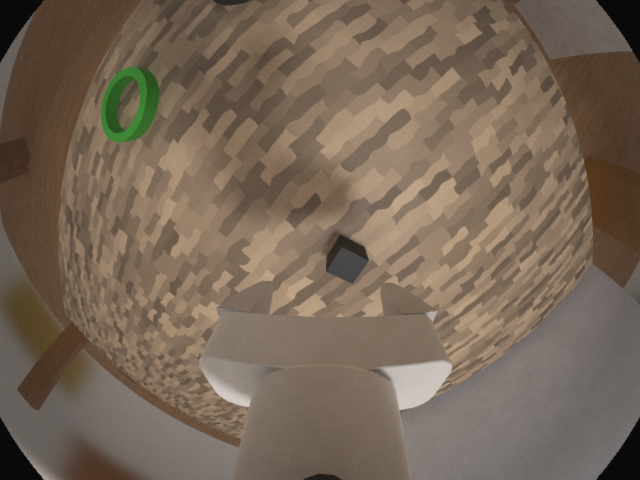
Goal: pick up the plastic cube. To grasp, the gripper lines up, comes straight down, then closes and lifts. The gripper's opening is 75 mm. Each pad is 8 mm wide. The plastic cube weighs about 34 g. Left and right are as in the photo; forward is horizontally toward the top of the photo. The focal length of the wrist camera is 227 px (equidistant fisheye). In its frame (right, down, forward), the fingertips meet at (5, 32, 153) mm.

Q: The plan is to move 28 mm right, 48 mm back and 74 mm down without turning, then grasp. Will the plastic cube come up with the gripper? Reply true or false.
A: false

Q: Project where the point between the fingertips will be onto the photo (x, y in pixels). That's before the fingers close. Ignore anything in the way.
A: (352, 282)

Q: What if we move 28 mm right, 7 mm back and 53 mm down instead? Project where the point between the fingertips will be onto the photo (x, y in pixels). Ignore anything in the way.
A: (357, 258)

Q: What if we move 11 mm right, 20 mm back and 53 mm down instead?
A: (339, 271)
